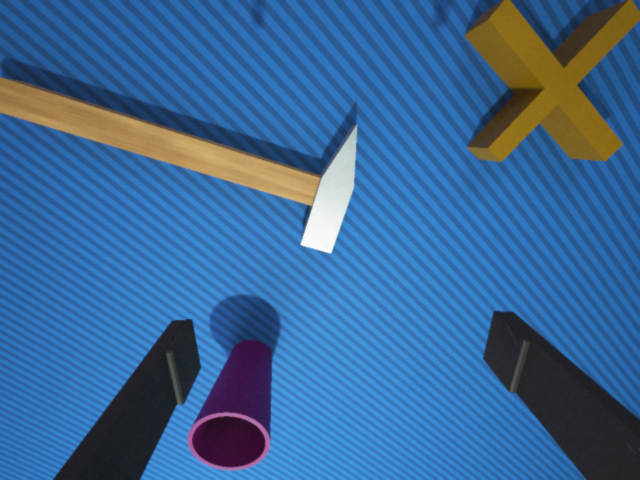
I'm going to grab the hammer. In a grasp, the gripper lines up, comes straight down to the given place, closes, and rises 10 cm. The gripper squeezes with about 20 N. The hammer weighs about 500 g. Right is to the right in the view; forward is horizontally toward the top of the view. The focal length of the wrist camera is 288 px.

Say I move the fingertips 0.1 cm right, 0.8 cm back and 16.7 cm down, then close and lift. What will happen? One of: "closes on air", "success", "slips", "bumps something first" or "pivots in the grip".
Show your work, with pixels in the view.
Open fingertips: (269, 221) and (375, 219)
Their height above the table: 1.2 cm
Way in: clear.
The fingers overlap it by 1.5 cm from their tips.
Width at the pads: 3.3 cm
Once gripped, the pads press on it head-on.
Weight: about 500 g
Center of mass: (310, 192), 2.7 cm horizontally from the middle of where it's gripped
The pads can hold that.
Answer: success
